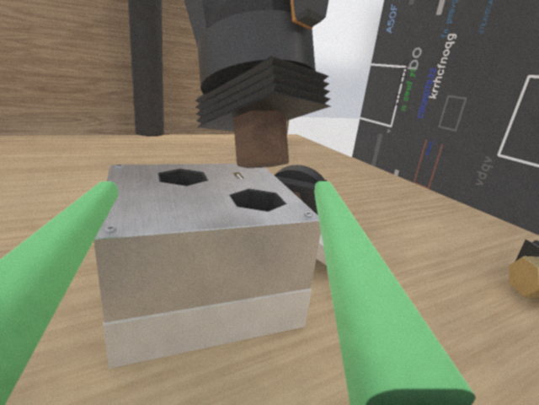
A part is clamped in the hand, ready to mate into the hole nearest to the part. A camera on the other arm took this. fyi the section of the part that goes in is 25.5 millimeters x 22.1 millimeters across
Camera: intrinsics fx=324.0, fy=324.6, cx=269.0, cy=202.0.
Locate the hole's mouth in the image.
(257, 199)
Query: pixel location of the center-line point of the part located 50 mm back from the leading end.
(255, 59)
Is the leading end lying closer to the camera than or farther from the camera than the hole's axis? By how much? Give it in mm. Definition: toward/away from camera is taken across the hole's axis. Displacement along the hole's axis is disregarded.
Closer, 11 mm
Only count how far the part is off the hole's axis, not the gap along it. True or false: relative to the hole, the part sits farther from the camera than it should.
False
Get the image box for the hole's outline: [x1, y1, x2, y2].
[231, 189, 283, 210]
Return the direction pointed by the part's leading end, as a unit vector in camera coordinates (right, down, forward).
[0.08, 1.00, 0.00]
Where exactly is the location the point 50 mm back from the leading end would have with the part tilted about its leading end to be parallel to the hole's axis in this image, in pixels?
(274, 49)
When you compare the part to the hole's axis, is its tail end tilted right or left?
Left
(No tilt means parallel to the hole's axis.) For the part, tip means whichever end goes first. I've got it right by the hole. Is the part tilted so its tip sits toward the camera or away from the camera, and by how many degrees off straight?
Tip toward the camera, 23°
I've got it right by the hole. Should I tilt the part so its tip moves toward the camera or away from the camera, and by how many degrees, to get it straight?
Tip away from the camera, 23°
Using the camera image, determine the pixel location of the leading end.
(263, 165)
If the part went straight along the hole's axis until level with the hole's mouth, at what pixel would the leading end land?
(259, 208)
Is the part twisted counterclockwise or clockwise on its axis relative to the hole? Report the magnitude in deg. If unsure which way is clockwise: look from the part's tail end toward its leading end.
Counterclockwise, 22°
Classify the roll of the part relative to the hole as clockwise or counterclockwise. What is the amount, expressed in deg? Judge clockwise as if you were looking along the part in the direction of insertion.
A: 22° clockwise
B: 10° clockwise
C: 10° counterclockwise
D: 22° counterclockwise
D
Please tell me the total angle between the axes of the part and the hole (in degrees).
25°
